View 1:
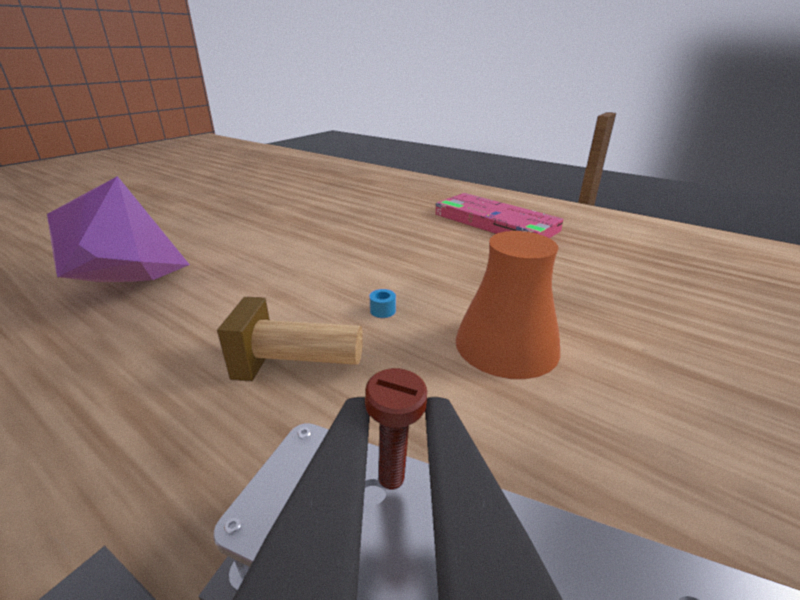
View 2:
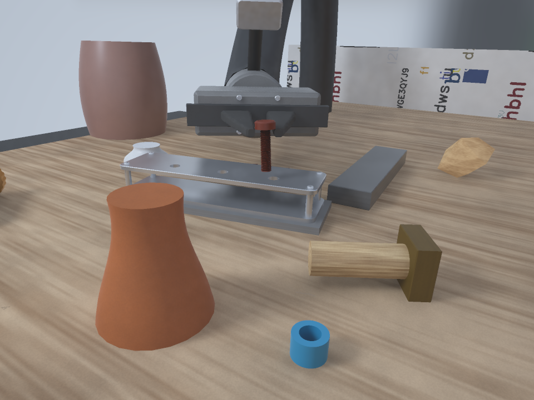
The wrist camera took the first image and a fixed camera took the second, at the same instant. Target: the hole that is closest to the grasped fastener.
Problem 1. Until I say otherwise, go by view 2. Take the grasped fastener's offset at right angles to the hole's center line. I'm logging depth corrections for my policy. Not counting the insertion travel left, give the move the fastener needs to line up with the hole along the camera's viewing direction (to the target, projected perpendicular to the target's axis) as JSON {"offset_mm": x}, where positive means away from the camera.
{"offset_mm": 0.8}

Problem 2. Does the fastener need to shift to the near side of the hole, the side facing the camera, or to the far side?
far

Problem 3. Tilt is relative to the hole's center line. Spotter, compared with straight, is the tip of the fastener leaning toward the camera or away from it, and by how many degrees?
Toward the camera, 2.6°

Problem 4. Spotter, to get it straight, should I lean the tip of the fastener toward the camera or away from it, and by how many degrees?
Away from the camera, 2.6°

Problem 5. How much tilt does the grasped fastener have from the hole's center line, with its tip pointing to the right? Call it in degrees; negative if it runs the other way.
2.7

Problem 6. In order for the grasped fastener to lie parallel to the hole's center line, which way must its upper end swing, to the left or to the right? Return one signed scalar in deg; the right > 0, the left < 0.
2.7
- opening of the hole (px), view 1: x=372, y=491
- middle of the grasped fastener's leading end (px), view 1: x=391, y=478
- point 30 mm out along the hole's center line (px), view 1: x=368, y=420
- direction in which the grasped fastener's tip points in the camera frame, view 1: [-0.04, 0.83, 0.56]
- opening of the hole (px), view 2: x=273, y=178
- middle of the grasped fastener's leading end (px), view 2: x=266, y=170
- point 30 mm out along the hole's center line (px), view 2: x=274, y=139
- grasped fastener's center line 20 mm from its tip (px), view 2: x=265, y=144
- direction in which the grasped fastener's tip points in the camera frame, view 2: [0.02, 0.94, 0.33]
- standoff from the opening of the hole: 6.0 mm
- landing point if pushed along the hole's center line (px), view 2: x=266, y=178
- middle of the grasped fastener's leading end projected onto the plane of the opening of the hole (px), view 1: x=391, y=491
